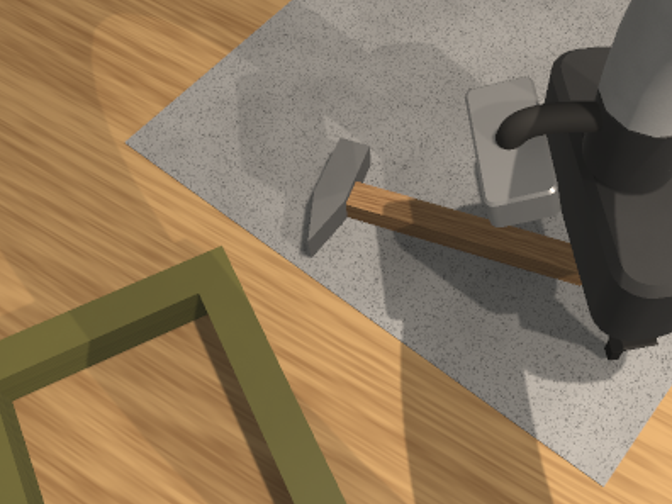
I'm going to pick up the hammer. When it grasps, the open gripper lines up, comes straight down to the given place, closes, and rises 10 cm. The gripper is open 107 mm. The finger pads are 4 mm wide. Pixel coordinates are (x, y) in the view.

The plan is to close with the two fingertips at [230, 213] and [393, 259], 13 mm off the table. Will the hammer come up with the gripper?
Yes
